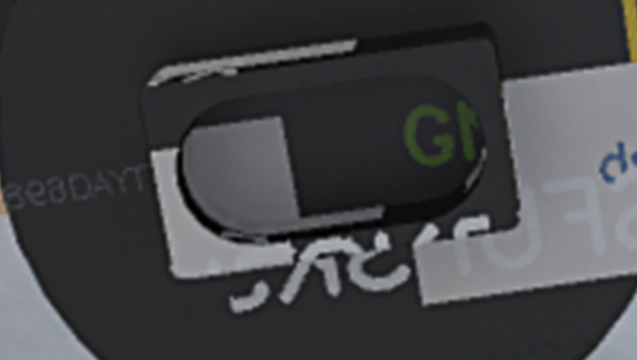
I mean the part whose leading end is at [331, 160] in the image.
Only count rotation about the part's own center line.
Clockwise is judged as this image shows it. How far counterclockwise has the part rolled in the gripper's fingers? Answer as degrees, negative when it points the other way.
19
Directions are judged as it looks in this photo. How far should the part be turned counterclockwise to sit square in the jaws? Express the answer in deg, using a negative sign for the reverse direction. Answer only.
-19
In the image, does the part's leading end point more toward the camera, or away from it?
toward
